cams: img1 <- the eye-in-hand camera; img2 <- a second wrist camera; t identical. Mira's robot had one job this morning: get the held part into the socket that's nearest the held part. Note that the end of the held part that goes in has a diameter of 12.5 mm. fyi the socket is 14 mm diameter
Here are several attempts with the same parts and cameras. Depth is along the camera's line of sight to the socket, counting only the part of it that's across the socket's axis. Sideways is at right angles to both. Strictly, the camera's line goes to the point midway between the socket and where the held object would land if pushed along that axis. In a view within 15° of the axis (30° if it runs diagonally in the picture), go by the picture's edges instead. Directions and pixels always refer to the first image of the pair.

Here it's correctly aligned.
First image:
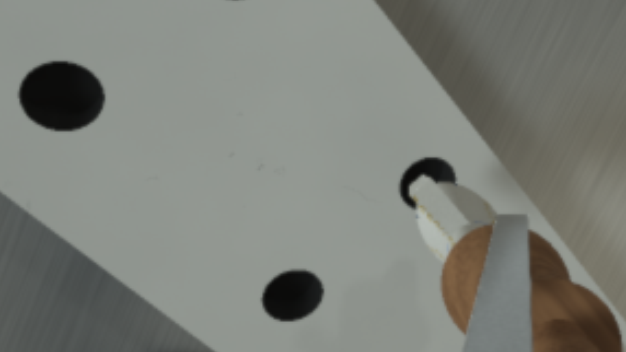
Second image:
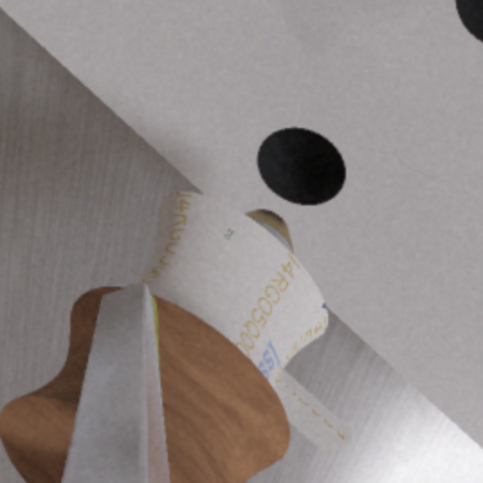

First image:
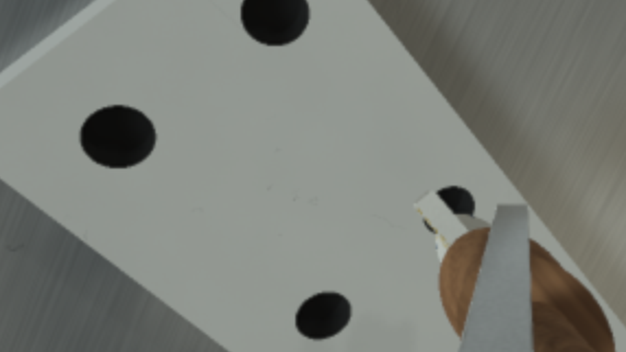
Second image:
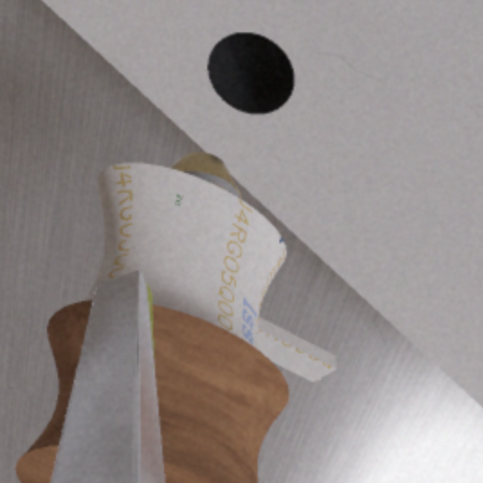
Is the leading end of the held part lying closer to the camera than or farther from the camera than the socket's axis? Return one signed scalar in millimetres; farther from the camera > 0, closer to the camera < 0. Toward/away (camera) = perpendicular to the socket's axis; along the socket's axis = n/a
-1.4
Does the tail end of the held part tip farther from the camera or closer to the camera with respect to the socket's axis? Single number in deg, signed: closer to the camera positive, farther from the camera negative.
19
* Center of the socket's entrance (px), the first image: (449, 211)

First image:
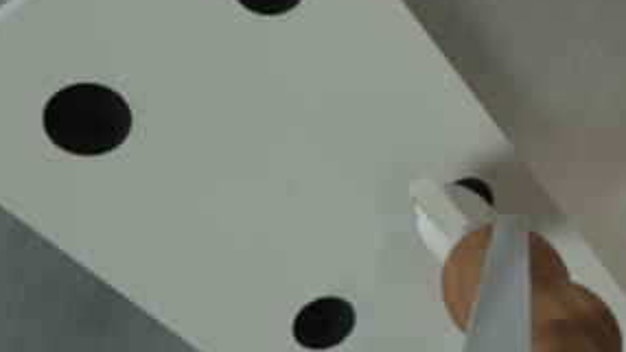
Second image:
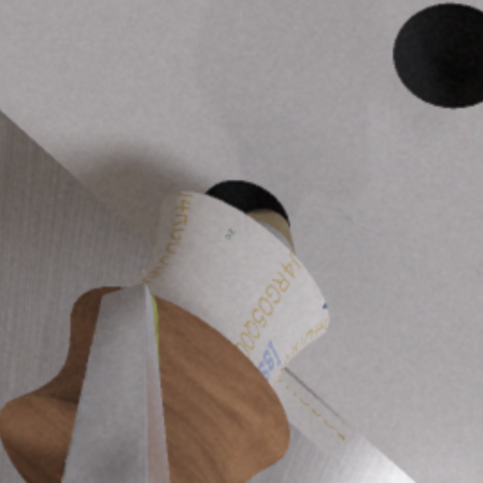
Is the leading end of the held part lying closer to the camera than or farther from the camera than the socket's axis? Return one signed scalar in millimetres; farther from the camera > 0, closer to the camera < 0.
-2.4
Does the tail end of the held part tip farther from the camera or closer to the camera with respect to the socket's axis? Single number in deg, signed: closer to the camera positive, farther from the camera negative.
0
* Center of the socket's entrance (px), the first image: (464, 205)

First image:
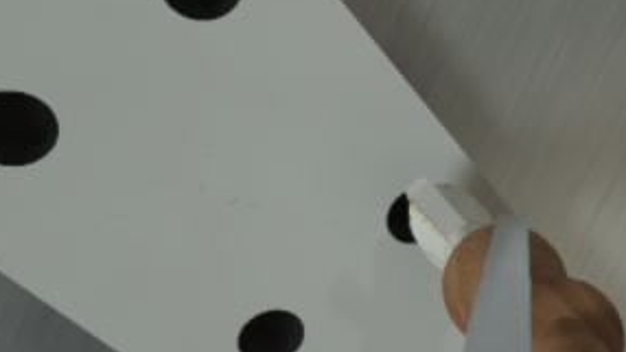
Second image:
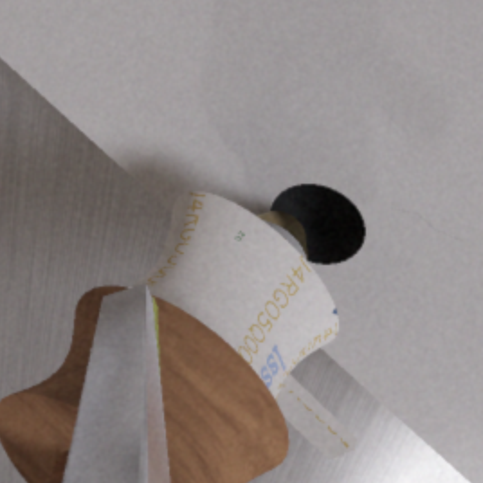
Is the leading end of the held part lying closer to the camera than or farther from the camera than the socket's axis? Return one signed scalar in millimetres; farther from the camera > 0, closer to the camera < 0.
2.4
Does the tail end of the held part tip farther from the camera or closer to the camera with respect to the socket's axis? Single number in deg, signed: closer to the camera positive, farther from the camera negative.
-2
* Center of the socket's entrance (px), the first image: (417, 216)

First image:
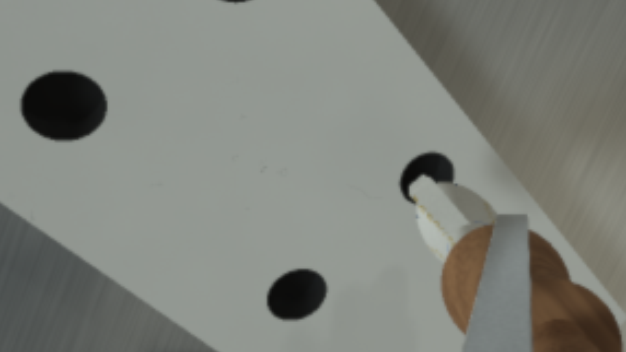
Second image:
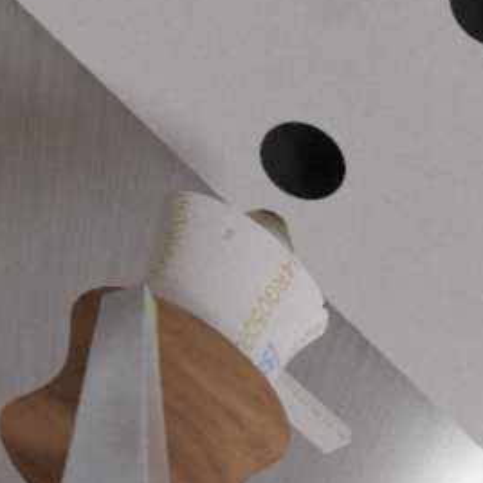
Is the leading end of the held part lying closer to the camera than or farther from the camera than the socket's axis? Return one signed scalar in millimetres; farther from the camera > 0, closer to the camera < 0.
-1.0
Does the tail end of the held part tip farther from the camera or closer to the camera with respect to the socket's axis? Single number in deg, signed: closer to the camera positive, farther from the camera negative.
3
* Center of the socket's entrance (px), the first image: (427, 178)
